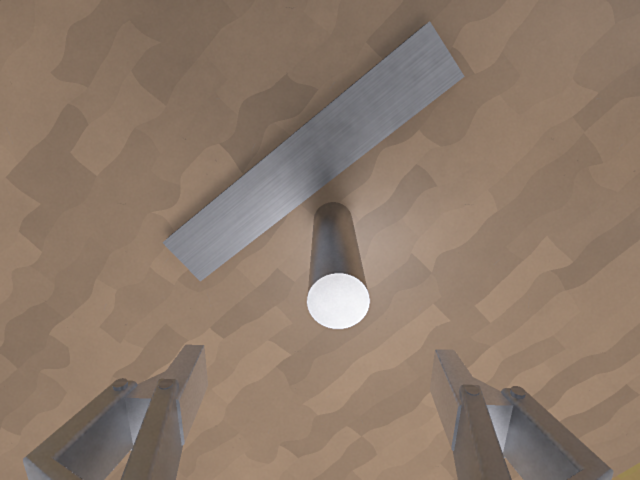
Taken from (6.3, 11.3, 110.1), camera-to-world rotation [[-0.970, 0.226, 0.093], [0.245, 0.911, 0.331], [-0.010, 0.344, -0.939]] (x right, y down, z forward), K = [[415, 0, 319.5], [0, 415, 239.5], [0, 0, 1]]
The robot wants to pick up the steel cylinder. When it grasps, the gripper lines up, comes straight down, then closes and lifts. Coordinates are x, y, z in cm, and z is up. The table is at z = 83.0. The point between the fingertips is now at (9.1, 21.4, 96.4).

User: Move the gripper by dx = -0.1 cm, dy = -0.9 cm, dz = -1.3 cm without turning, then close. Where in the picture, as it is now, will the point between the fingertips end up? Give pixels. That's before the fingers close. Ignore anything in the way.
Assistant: (317, 330)

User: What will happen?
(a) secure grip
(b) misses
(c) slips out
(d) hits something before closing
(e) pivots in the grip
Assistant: b
